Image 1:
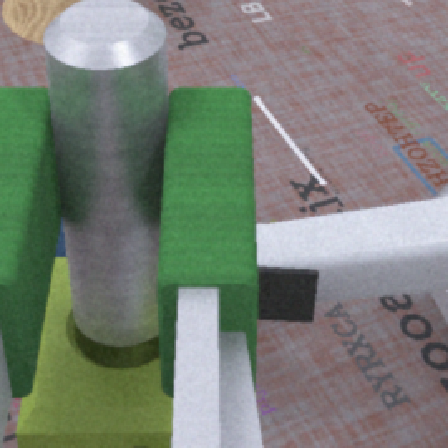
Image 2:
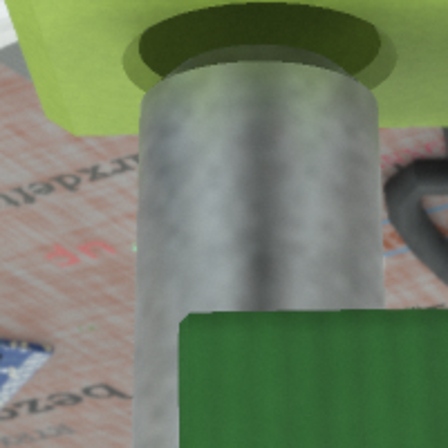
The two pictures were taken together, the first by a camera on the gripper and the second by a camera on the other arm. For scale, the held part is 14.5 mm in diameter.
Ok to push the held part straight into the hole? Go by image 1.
Yes. It's lined up and straight, so slide it straight in.
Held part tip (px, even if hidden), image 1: (124, 316)
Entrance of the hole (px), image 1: (124, 322)
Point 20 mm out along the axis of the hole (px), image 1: (117, 221)
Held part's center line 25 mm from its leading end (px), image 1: (115, 184)
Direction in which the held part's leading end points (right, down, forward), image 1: [0.00, 0.83, 0.56]
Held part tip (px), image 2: (258, 80)
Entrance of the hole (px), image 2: (259, 62)
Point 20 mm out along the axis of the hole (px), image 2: (266, 383)
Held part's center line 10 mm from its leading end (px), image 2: (259, 235)
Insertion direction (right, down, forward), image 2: [0.00, -0.91, 0.40]
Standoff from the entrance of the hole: 1 mm
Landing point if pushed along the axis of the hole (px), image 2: (257, 62)
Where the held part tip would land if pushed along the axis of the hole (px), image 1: (125, 321)
